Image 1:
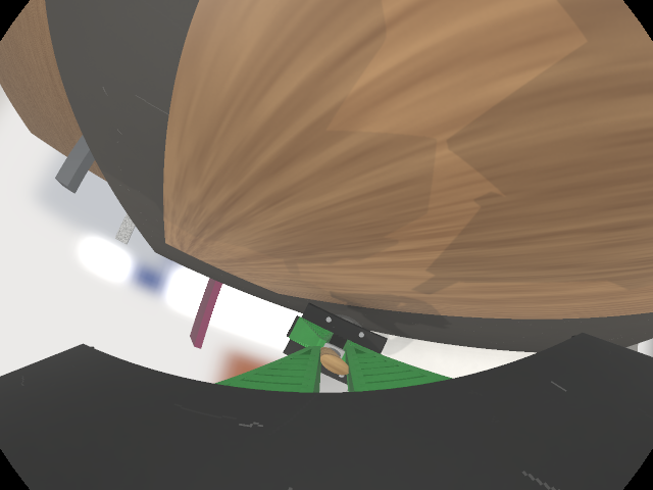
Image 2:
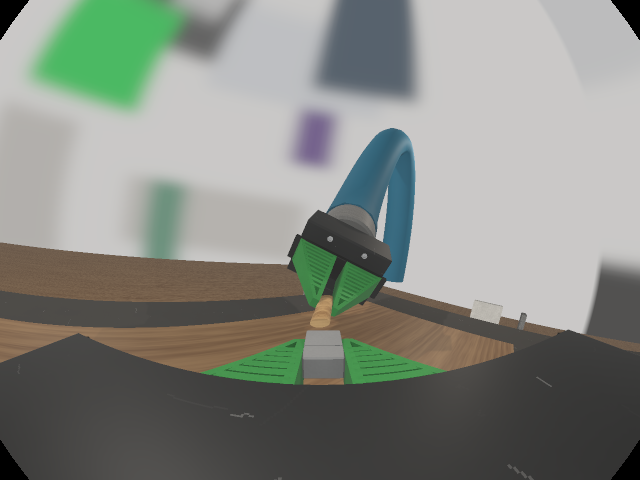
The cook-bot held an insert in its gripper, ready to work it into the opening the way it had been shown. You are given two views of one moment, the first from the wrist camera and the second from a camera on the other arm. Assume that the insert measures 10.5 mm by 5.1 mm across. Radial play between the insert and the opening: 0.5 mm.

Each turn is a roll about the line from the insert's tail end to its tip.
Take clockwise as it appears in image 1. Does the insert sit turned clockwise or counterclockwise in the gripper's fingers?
clockwise
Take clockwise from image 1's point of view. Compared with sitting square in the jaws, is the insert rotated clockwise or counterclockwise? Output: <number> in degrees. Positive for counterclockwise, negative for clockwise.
-32
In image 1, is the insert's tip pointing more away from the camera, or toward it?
away
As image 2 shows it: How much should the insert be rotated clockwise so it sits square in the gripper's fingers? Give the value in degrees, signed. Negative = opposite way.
32
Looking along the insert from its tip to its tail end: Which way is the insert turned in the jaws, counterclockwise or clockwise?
counterclockwise
